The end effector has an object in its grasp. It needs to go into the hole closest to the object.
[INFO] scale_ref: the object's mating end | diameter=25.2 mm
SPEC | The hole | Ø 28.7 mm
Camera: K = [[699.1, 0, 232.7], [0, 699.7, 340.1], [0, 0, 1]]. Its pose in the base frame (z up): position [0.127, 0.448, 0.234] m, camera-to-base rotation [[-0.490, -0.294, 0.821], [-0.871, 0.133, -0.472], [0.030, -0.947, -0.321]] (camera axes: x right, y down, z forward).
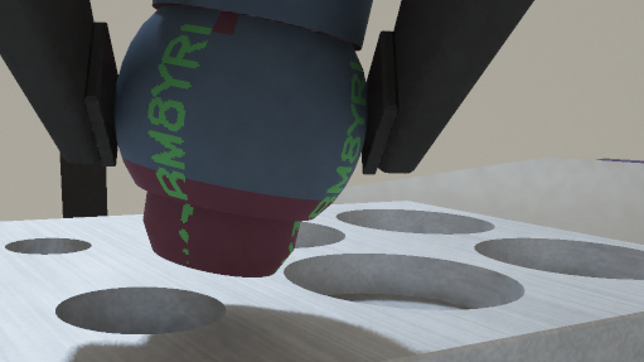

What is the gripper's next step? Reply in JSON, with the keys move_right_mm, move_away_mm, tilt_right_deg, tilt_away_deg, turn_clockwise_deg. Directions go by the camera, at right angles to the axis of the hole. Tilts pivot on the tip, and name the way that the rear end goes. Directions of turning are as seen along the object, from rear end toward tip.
{"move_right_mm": -12.1, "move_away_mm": 1.2, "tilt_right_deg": -9, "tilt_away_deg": 1, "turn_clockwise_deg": 0}

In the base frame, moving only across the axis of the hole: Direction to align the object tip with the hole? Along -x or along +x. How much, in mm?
+x, 6.2 mm

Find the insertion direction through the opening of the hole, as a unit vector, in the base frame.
[0.00, 0.00, -1.00]

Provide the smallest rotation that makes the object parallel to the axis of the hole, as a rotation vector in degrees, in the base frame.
[-8, 5, 0]

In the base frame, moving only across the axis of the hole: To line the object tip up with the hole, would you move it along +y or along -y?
+y
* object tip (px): x=214, y=258
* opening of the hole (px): x=141, y=308
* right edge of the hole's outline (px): x=226, y=308
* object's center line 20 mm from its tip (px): x=237, y=134
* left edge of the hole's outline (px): x=56, y=307
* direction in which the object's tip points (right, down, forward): [-0.19, 0.93, 0.32]

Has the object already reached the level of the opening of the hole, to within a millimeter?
no
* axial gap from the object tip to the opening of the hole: 8.9 mm
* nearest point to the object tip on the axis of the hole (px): x=141, y=256
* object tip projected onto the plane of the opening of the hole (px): x=213, y=310
